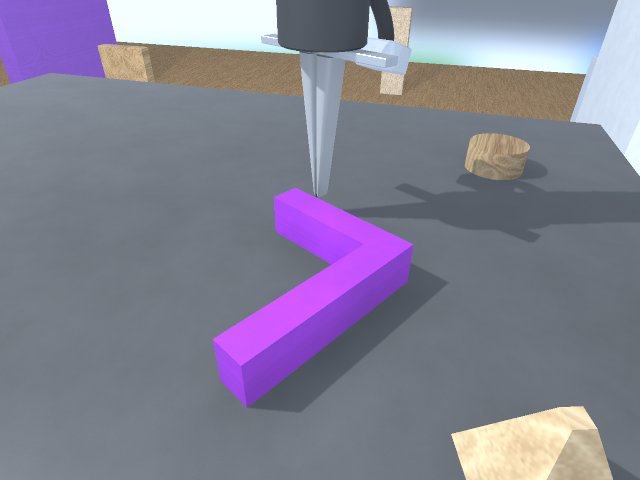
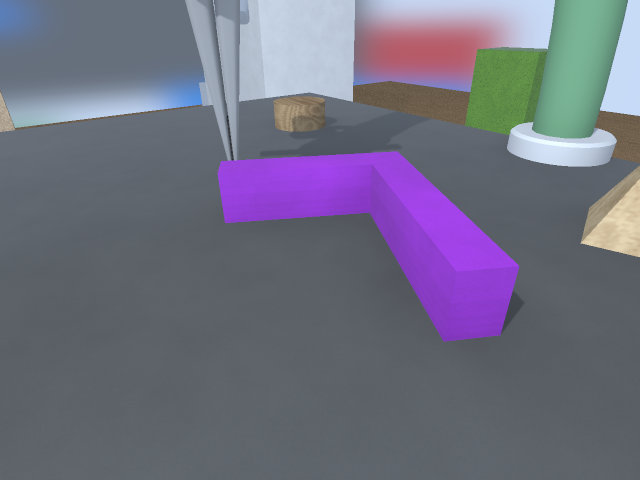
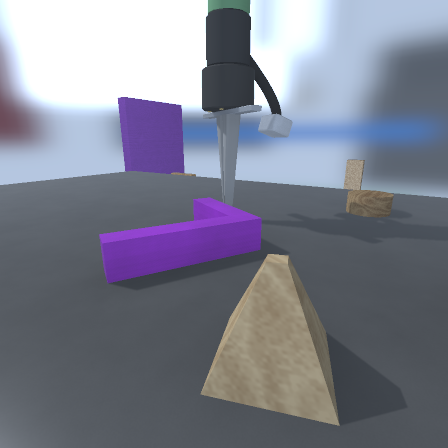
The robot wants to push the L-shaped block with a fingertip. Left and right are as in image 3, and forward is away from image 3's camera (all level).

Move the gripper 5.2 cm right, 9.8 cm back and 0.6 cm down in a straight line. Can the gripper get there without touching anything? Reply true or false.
true
